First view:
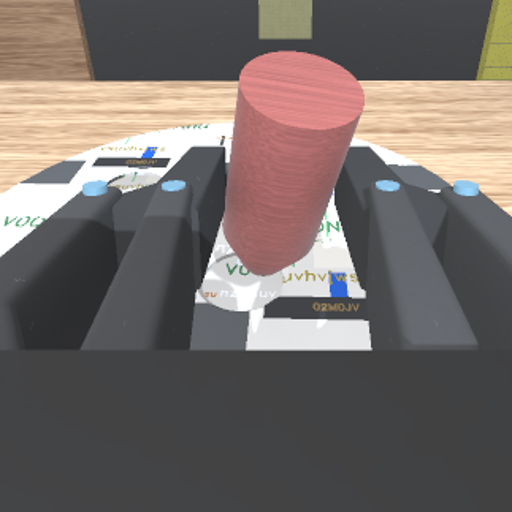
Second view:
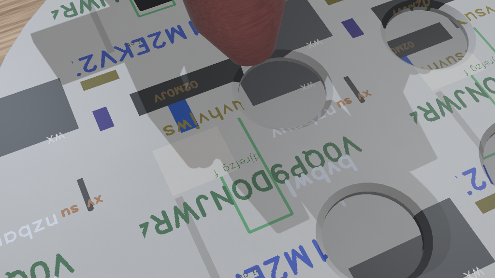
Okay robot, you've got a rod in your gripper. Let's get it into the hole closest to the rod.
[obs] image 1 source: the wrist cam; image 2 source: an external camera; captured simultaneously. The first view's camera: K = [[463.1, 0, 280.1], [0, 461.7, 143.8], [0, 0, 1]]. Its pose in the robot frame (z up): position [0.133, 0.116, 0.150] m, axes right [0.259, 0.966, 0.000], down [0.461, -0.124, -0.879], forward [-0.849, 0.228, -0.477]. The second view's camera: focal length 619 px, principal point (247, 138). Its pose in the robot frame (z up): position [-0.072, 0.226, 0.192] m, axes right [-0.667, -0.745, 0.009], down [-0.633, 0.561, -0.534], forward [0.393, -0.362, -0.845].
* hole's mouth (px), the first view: (242, 275)
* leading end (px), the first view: (262, 256)
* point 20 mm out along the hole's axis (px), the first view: (240, 230)
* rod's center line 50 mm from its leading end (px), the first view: (288, 147)
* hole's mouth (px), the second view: (282, 88)
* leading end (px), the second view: (252, 50)
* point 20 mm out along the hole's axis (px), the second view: (286, 48)
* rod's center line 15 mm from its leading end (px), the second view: (240, 11)
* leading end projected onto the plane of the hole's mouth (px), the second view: (251, 80)
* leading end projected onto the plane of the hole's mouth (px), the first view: (263, 290)
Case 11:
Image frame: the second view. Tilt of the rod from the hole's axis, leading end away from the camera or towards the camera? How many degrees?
towards, 8 degrees
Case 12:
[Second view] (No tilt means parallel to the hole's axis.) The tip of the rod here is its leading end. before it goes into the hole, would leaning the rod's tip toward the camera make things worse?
yes
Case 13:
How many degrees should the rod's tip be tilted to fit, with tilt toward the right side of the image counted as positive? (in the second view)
-15°
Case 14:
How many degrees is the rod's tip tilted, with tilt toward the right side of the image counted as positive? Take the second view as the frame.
15°
